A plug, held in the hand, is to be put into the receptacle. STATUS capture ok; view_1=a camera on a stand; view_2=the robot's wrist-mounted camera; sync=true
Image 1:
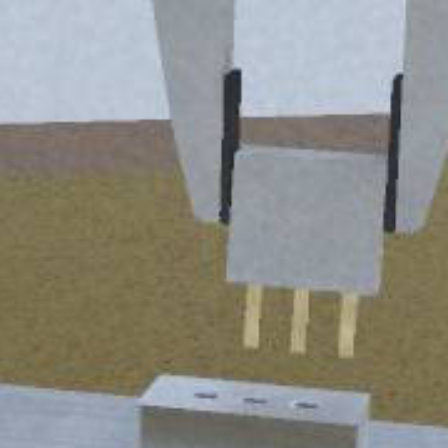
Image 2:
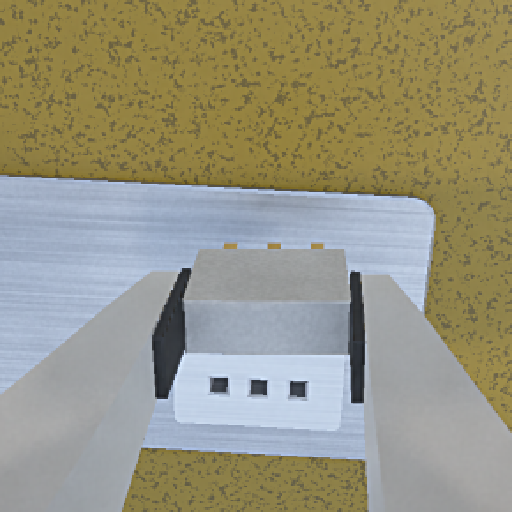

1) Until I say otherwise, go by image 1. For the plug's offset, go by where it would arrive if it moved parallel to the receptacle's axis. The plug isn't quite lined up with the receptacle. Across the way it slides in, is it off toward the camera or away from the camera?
away

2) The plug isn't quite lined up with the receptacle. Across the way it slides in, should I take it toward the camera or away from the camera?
toward

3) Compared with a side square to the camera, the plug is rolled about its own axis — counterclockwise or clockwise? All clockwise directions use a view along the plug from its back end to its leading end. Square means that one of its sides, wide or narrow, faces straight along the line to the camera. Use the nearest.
Clockwise

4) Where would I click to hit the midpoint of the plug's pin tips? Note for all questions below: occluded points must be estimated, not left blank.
[298, 350]

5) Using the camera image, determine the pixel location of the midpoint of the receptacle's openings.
[254, 398]

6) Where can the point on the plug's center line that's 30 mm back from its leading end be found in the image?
[311, 177]

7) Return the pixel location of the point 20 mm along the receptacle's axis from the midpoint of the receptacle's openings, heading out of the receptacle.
[260, 274]

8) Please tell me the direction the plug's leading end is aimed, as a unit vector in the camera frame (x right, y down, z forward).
[-0.03, 0.97, 0.24]

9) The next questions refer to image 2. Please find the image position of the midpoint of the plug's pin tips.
[274, 248]

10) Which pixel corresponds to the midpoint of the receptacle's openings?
[258, 388]

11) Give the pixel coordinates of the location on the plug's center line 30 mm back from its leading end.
[268, 317]

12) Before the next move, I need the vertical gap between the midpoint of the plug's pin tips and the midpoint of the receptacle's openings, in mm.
0.4 mm

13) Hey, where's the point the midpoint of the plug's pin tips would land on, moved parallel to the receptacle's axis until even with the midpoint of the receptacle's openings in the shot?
[274, 248]

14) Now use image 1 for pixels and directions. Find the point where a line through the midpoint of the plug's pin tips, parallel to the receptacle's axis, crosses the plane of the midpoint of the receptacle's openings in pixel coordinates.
[298, 352]
